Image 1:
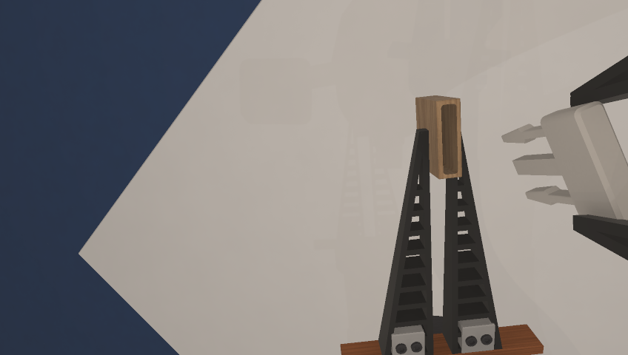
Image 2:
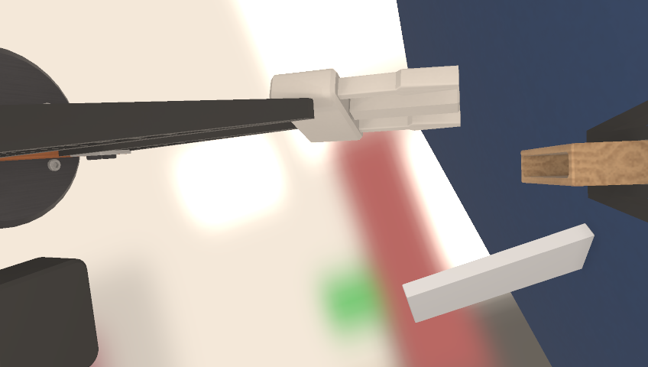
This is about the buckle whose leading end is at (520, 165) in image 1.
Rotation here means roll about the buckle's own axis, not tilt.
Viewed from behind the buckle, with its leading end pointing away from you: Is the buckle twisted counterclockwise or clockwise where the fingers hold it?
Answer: counterclockwise

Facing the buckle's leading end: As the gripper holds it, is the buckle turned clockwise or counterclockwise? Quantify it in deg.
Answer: clockwise, 21°

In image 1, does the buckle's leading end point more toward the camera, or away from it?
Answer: away

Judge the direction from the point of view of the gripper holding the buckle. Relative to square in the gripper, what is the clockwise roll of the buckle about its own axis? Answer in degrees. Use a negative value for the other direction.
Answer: -21
